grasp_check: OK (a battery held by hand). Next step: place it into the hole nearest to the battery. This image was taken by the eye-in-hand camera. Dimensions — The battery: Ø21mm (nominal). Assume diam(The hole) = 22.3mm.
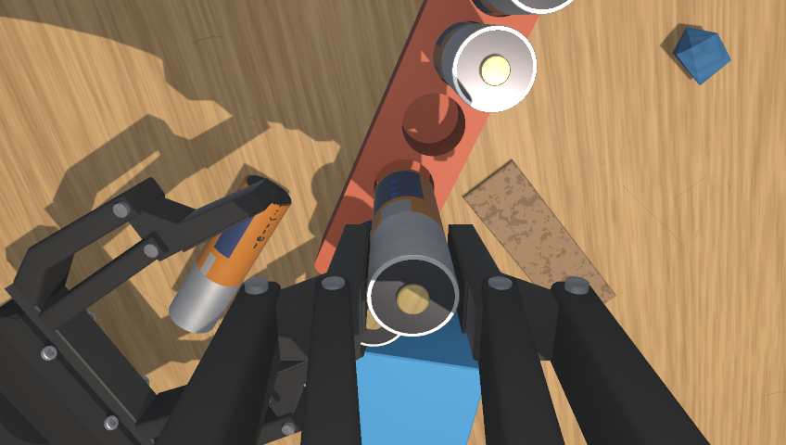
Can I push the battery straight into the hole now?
Yes. It's lined up and straight, so guide it straight in.
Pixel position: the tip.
[404, 196]
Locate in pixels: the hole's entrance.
[404, 188]
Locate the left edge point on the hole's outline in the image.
[373, 191]
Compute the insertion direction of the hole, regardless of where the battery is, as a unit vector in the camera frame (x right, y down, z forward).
[0.00, -0.35, 0.94]
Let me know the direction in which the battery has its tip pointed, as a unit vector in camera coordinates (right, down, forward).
[0.00, -0.35, 0.94]
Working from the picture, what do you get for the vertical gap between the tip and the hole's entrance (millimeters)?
9.0 mm
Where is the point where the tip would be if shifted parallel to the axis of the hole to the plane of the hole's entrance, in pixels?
[403, 188]
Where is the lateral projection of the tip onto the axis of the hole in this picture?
[404, 196]
